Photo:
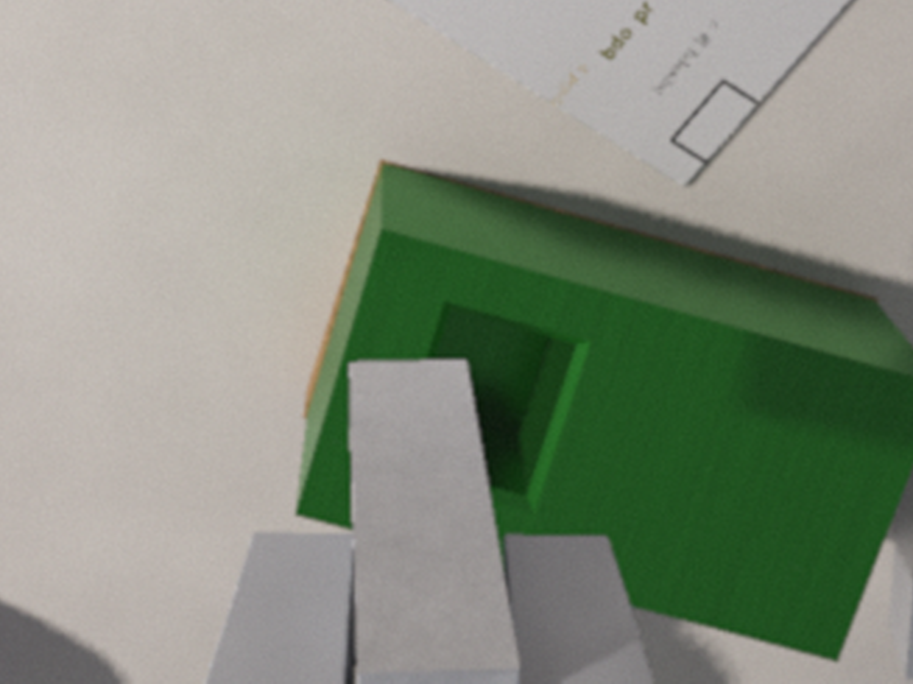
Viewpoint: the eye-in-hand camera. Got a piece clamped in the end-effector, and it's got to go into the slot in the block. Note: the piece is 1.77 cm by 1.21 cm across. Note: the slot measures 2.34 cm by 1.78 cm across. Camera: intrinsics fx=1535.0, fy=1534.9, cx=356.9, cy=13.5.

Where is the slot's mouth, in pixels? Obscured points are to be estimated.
(489, 408)
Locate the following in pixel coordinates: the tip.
(408, 435)
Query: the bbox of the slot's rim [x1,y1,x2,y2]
[402, 312, 578, 501]
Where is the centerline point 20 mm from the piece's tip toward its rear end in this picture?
(418, 550)
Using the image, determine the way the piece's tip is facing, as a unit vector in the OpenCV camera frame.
[-0.02, -0.27, 0.96]
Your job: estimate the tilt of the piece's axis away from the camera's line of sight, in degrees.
31
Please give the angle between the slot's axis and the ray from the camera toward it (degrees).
26
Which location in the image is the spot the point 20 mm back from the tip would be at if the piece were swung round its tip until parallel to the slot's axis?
(410, 534)
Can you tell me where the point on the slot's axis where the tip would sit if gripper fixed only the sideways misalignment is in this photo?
(515, 590)
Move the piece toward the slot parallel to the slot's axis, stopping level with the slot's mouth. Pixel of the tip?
(404, 282)
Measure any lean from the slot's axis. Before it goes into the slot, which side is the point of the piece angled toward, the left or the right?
It's angled toward the left.
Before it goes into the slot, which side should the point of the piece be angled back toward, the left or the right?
It should be angled back toward the right.
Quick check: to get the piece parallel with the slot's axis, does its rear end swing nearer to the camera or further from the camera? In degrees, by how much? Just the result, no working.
5 deg nearer
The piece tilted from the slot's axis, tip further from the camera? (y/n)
No
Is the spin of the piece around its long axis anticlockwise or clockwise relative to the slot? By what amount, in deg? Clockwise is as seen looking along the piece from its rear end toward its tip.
17 deg anticlockwise
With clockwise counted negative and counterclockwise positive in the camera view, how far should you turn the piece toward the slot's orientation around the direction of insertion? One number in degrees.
-17°
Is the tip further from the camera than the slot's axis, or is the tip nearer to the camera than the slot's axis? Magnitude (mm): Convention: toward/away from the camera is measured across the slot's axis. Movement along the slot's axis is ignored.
19 mm nearer
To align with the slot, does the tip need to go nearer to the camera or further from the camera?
Further
